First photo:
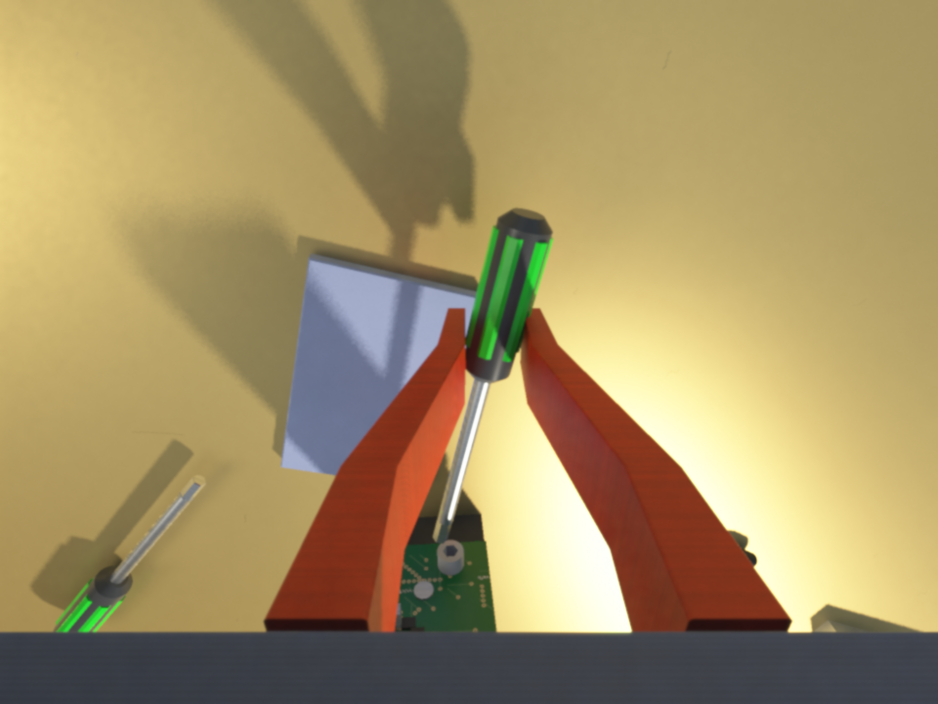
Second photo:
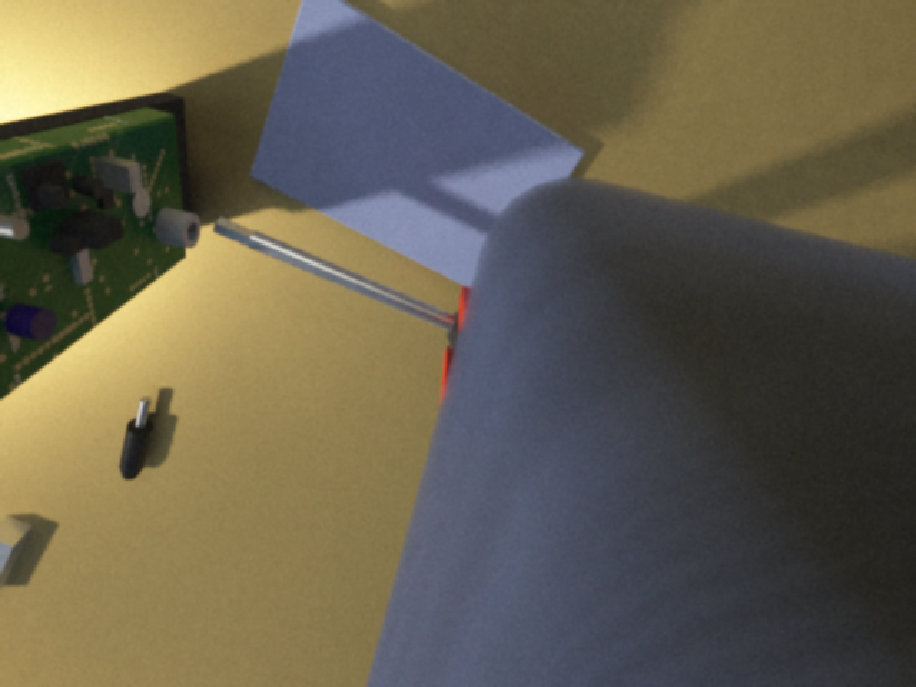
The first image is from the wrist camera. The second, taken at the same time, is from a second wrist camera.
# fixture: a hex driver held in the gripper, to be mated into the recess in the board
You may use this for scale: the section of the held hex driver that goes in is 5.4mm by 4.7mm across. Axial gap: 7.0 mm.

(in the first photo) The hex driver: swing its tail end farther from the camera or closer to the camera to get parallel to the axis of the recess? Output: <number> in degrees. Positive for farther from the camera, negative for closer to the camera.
0

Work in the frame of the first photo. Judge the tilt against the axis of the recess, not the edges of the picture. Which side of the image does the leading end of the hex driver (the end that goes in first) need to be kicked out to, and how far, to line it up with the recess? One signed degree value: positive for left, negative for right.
-12°

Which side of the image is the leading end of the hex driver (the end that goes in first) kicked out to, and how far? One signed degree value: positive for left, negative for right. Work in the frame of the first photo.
12°
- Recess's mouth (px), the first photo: (450, 550)
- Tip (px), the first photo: (439, 538)
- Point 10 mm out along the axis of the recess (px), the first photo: (450, 532)
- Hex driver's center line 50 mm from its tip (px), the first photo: (468, 433)
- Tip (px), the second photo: (217, 224)
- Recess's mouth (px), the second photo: (192, 231)
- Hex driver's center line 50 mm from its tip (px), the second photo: (383, 294)
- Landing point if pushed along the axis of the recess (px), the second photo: (191, 218)
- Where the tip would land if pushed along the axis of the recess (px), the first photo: (440, 551)

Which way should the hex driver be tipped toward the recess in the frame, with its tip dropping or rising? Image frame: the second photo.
dropping

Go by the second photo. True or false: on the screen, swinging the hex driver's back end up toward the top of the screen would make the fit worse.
False

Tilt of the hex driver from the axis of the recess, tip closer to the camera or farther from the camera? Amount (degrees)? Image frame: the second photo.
Closer, 5°

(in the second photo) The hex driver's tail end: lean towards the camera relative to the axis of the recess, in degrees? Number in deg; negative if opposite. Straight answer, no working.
-5
